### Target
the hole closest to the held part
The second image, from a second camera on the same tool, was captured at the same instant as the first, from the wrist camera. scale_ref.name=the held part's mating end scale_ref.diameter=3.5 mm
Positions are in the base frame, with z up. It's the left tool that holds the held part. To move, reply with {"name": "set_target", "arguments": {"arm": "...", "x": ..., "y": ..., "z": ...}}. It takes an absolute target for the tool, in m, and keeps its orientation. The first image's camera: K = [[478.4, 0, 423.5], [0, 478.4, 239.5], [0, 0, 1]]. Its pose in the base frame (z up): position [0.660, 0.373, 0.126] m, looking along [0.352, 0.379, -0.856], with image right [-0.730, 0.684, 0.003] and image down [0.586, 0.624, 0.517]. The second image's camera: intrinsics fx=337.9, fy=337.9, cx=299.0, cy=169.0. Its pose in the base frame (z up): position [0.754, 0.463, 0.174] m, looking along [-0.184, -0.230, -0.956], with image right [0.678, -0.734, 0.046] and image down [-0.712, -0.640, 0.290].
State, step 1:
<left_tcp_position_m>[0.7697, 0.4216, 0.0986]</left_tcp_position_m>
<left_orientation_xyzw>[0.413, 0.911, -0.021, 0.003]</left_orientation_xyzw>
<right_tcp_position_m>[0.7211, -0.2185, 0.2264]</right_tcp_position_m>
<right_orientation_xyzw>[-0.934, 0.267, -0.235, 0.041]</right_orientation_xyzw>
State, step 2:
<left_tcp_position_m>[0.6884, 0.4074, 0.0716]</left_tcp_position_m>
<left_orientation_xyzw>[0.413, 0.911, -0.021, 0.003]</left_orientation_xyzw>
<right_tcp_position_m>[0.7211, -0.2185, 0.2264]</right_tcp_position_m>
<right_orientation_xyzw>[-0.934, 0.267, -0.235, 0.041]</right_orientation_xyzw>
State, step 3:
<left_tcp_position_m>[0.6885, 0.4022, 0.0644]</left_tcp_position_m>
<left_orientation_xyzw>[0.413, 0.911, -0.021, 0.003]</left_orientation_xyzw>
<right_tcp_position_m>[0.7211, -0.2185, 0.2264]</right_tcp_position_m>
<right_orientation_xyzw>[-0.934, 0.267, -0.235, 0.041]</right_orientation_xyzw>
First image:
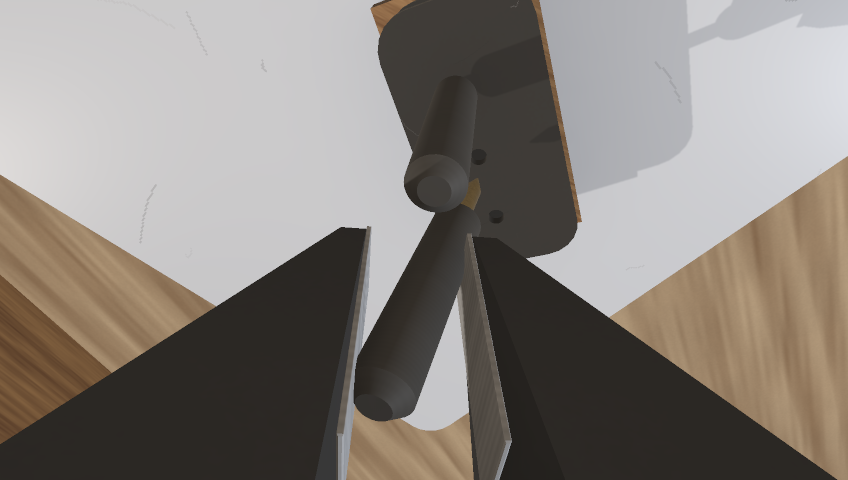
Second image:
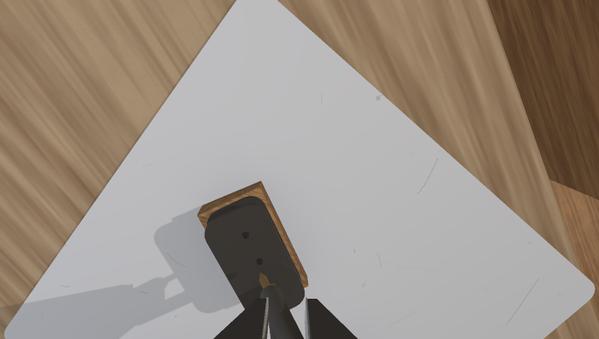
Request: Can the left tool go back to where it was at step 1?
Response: {"name": "set_target", "arguments": {"arm": "left", "x": 0.7697, "y": 0.4216, "z": 0.0986}}
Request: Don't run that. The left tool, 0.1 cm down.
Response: {"name": "set_target", "arguments": {"arm": "left", "x": 0.6885, "y": 0.4022, "z": 0.0634}}
